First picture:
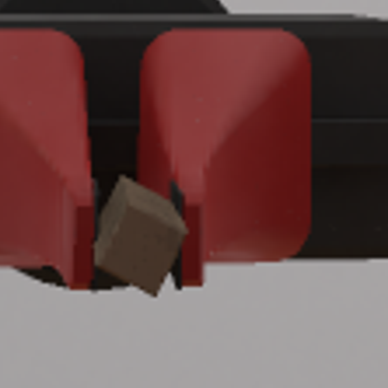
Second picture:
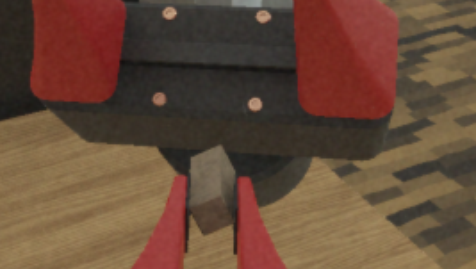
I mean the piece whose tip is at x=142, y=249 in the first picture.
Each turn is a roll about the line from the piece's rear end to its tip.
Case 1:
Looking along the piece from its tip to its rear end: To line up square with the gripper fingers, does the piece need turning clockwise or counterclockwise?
counterclockwise
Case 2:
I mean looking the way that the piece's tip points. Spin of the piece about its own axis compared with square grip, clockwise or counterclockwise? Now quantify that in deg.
27 degrees counterclockwise
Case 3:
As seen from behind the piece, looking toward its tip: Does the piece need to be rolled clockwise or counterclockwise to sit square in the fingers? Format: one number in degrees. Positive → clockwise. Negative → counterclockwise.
+27
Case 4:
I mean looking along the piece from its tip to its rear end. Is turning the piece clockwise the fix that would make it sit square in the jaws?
no
